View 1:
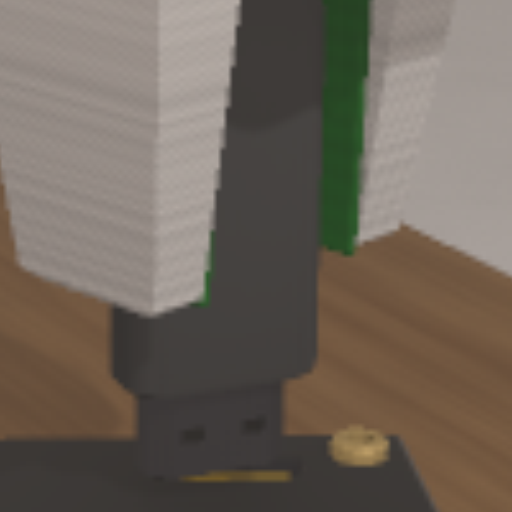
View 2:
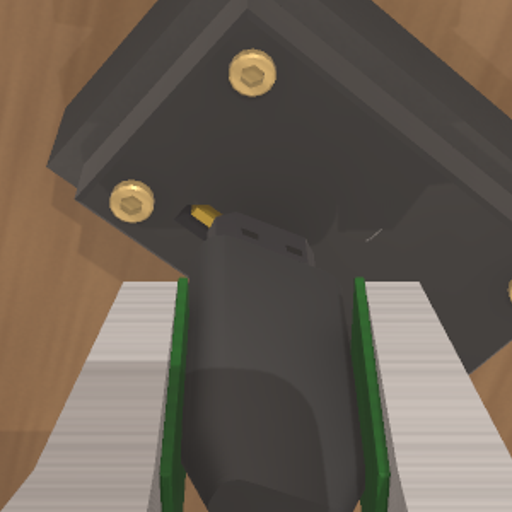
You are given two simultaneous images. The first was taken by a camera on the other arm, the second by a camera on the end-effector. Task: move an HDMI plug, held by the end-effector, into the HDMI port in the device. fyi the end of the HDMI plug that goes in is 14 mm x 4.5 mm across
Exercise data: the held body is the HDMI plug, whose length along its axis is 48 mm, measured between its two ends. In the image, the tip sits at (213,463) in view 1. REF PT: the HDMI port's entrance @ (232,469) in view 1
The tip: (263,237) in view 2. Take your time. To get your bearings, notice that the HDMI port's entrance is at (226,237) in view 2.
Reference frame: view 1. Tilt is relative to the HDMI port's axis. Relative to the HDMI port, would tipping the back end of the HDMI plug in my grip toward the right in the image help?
Yes
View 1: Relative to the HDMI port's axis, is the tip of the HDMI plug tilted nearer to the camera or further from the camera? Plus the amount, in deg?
further, 1°
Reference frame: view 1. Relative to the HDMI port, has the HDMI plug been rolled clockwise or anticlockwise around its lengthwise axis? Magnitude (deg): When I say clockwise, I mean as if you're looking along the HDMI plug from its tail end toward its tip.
anticlockwise, 15°
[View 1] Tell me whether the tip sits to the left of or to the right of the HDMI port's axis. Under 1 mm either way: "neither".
left
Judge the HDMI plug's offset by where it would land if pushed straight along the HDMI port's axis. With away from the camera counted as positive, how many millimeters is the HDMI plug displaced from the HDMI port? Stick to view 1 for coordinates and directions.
-4.9 mm
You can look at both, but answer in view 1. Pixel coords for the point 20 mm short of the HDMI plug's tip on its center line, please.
(214,258)
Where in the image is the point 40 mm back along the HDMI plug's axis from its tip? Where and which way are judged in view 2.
(274,458)
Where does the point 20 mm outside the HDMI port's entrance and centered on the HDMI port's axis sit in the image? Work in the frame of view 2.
(221,330)
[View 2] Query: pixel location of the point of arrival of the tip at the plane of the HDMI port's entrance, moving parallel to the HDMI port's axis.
(263,226)
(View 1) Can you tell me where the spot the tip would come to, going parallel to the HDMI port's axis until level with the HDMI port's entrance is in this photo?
(212,489)
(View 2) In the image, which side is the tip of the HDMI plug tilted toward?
Left
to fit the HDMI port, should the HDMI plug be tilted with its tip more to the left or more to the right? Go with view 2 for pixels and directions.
right
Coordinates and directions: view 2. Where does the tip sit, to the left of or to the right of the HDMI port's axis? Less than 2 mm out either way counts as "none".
right
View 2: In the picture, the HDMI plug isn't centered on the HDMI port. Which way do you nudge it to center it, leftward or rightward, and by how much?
Leftward, 4.8 mm
